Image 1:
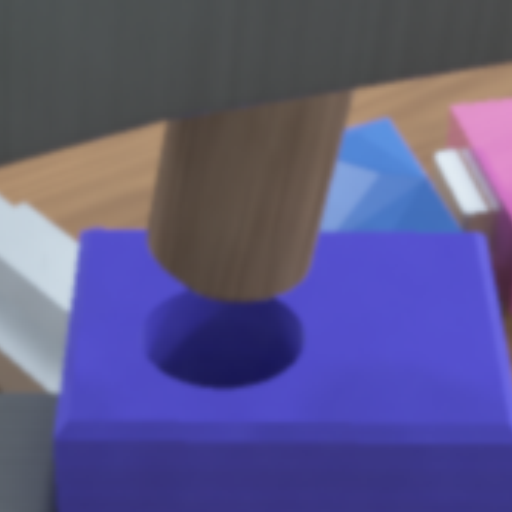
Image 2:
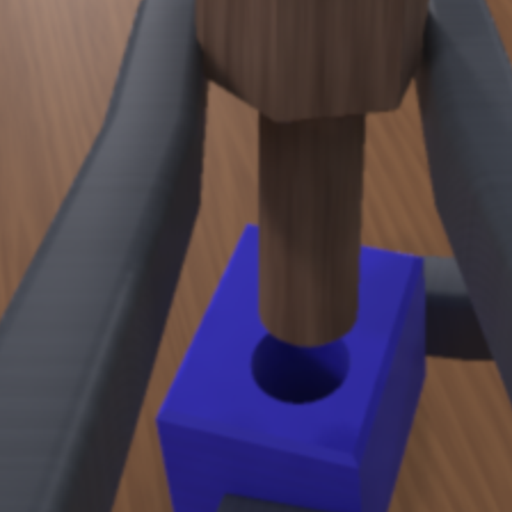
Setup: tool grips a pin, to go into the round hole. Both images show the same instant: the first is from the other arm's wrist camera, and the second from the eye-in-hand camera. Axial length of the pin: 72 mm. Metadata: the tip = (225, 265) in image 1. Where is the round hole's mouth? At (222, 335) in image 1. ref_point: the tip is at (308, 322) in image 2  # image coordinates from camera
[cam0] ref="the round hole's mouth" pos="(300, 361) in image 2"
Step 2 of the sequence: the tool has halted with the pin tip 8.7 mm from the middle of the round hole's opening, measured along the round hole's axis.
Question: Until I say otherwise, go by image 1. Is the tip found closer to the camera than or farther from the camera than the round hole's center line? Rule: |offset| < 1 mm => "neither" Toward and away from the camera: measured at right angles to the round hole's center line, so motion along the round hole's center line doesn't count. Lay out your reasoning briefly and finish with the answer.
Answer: Image 1: tip at (225, 265), round hole at (222, 335)
Image 2: tip at (308, 322), round hole at (300, 361)
Let g be the gap along the axis, d the offset away from image 1's camera, and s the offset to the right in image 1
s ≈ 0.2 mm
In image 1 it looks 5.8 mm out along the axis: 0.78 g + 0.62 d = 5.8
In image 2 it looks 1.6 mm across the axis (right is positive): -0.93 d + 0.37 s = 1.6
Solving: g = 8.7 mm, d = -1.6 mm
So: Closer
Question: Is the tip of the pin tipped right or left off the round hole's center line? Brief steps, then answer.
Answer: Tip at (225, 265)
10 mm back along its center line: (246, 166)
If it were straight, that would be at (226, 162)
The difference has a component of 20.2 px right
At about 12.6 px/mm, that's 20.2 / 12.6 = 1.6 mm
Its back end leans asin(1.6 / 10) = 9° that way, so its tip points left
So: Left
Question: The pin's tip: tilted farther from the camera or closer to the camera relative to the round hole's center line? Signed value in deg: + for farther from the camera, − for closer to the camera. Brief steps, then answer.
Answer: If it were straight, the pin would be seen about 54° from end-on
It's seen about 53° from end-on
Its back end leans 54 - 53 = 1° closer to the camera, so its tip points farther from the camera
So: +1
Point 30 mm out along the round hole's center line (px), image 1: (225, 25)
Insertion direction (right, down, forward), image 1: [-0.01, 0.81, 0.59]
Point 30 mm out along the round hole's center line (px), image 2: (286, 209)
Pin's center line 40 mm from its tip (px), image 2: (313, 72)
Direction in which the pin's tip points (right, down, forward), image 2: [-0.01, 0.91, 0.42]
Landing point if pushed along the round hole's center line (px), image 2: (311, 363)
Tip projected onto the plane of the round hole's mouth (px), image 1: (224, 347)
